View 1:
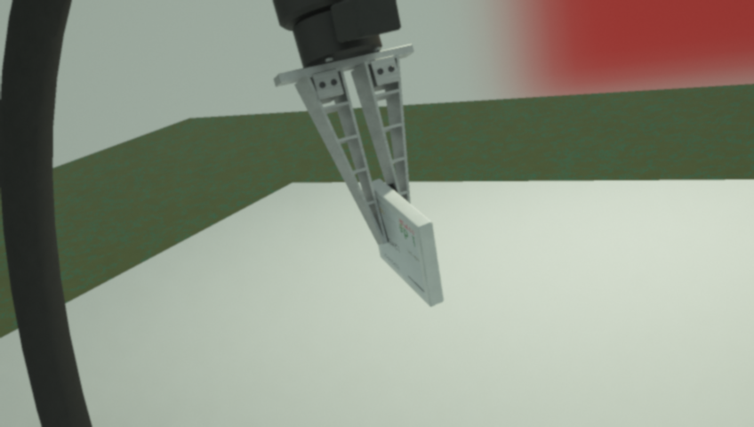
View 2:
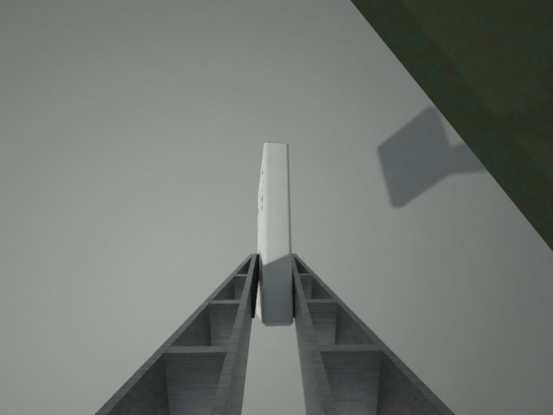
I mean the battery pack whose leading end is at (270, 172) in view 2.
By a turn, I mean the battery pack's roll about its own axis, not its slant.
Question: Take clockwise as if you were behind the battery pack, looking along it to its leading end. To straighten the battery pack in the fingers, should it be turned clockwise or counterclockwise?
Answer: Counterclockwise

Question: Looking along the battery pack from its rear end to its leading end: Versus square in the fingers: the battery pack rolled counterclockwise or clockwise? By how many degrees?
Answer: 5.5° clockwise

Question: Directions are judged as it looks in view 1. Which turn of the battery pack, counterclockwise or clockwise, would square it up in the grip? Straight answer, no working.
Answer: Clockwise

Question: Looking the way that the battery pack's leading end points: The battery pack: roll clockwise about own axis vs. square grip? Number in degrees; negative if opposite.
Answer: 5.5
